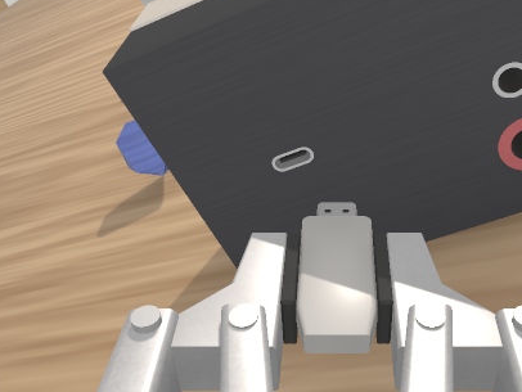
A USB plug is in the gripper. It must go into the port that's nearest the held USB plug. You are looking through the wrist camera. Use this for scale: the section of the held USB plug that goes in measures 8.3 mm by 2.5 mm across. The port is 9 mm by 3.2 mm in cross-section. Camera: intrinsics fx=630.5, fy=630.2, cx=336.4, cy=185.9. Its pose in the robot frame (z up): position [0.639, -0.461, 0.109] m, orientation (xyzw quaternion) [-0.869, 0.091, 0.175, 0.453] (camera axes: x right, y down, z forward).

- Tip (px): [336, 206]
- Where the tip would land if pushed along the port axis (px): [336, 160]
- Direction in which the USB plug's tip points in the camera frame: [0.00, -0.57, 0.82]
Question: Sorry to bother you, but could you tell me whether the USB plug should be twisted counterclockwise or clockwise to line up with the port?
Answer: Counterclockwise
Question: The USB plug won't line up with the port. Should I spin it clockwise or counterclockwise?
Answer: Spin it 22.8° counterclockwise.
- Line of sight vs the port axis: 32.7°
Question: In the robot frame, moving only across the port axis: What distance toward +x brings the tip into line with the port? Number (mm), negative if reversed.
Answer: -9
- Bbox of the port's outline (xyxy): [275, 149, 310, 168]
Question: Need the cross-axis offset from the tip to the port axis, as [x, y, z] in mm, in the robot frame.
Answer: [-9.4, 0.0, 4.4]
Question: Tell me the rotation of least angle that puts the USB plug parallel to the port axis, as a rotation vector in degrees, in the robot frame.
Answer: [0, 0, 0]
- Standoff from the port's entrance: 18 mm
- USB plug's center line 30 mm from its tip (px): [336, 309]
